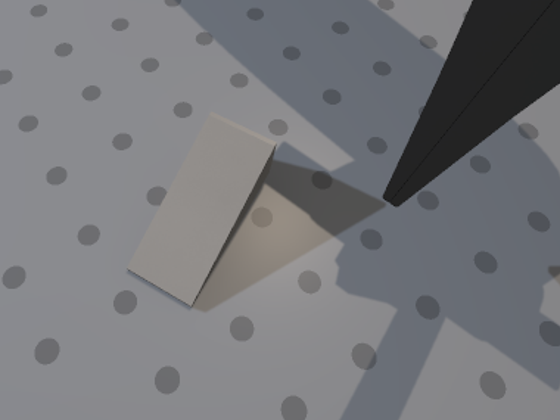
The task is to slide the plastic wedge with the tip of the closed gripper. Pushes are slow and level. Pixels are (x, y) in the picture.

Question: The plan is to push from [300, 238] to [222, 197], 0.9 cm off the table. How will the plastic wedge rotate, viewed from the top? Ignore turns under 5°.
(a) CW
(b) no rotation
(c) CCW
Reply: b
